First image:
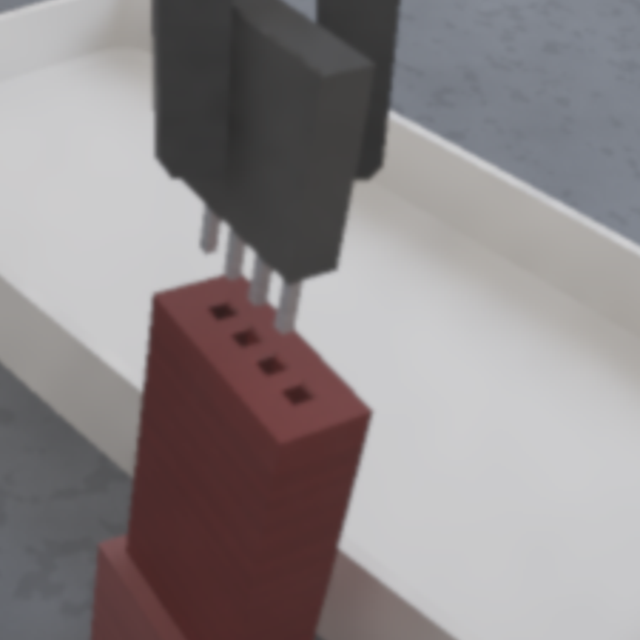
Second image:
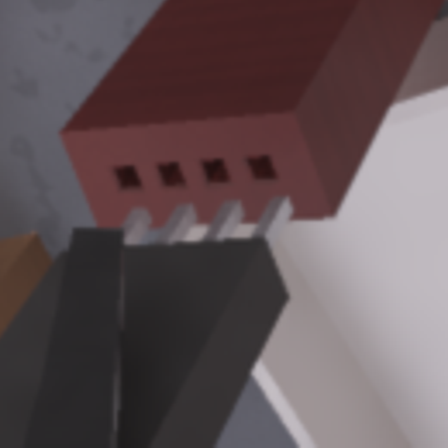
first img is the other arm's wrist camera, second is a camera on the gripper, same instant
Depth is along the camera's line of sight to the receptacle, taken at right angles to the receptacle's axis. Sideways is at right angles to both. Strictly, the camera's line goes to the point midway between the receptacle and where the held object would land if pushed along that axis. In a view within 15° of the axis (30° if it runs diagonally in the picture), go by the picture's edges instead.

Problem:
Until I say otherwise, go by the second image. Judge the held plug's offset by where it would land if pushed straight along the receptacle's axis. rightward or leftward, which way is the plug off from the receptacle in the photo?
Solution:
rightward
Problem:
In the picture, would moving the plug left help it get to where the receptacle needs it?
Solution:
Yes
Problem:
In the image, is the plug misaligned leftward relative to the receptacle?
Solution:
No
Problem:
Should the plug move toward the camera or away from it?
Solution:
away
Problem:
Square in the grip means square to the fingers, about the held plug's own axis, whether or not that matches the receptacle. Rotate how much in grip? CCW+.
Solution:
-23°
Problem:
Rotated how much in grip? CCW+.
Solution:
+23°
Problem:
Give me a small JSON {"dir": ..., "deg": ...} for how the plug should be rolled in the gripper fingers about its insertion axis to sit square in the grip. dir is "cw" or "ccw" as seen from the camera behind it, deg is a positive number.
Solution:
{"dir": "cw", "deg": 23}
